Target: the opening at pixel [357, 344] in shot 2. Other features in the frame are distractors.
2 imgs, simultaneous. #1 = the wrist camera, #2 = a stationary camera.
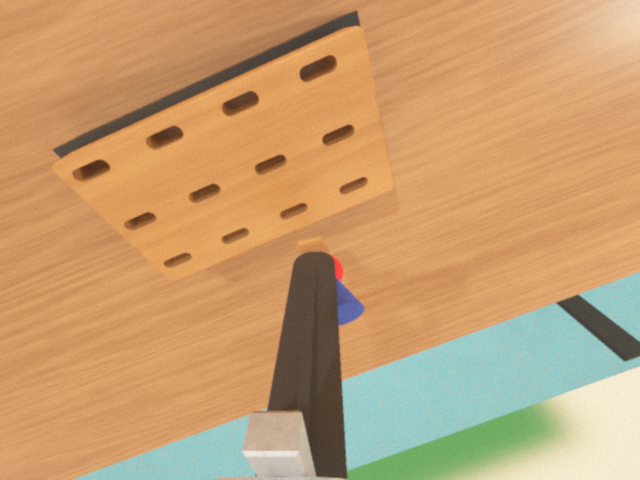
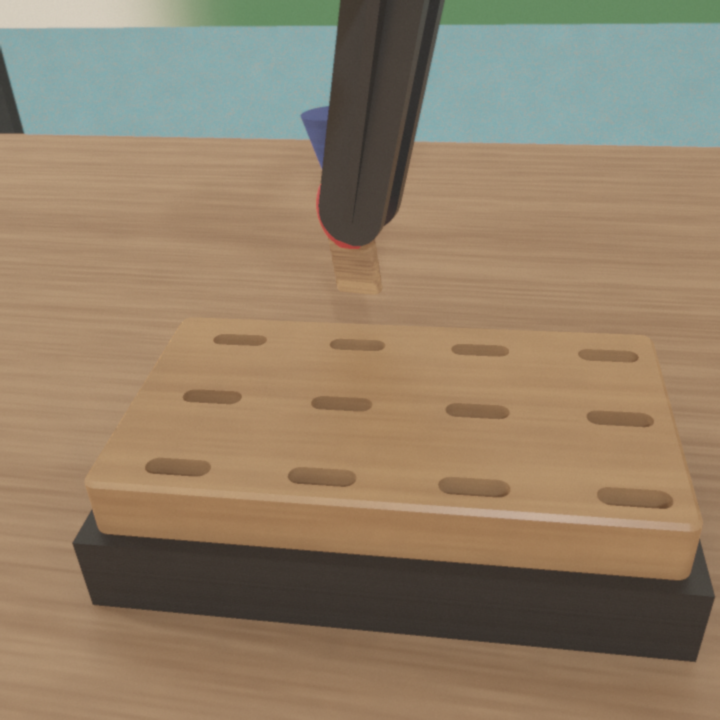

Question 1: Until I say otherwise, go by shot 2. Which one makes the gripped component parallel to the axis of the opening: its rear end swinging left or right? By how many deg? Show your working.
Leading end at (360, 289)
10 mm back along its center line: (355, 262)
If it were straight, that would be at (358, 262)
The difference has a component of 3.3 px left
At about 3.13 px/mm, that's 3.3 / 3.13 = 1.1 mm
Its rear end leans asin(1.1 / 10) = 6° that way, so its leading end points right
=> Right, 6°

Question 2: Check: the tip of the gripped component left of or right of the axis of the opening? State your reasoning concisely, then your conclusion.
Leading end at (360, 289), opening at (357, 344)
Gap along the axis ≈ 10.0 mm
Pushed straight in, it lands at (361, 316)
Its miss has a component of 5.3 px right
Scale that way ≈ 3.09 px/mm
Offset = 5.3 / 3.09 = 1.7 mm
=> Right

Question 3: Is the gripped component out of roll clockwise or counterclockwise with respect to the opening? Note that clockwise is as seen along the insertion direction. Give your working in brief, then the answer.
Across its leading end, its midline runs from (339, 287) to (381, 291)
Matched to the opening, that would run from (337, 291) to (382, 288)
So it's rolled about 17° clockwise
=> Clockwise

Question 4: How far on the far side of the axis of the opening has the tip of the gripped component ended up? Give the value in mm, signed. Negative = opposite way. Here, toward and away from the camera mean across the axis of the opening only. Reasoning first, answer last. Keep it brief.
Shot 2: leading end at (360, 289), opening at (357, 344)
Shot 1: leading end at (309, 241), opening at (293, 211)
Let g be the gap along the axis, d the offset away from shot 2's camera, and s the offset to the right in shot 2
s ≈ 1.7 mm
In shot 2 it looks 17.9 mm out along the axis: 0.84 g + 0.54 d = 17.9
In shot 1 it looks 19.7 mm out along the axis: 0.5 g + 0.81 d + 0.31 s = 19.7
Solving: g = 10.1 mm, d = 17.4 mm
=> 17.4

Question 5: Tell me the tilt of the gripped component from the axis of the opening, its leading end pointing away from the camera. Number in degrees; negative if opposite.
-1
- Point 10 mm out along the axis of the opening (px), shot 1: (295, 220)
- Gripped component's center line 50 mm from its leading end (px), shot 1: (337, 300)
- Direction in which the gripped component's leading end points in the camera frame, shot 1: [-0.29, -0.53, 0.80]
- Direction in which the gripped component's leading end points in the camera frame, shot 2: [0.15, 0.83, 0.54]
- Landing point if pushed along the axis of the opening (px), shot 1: (306, 232)
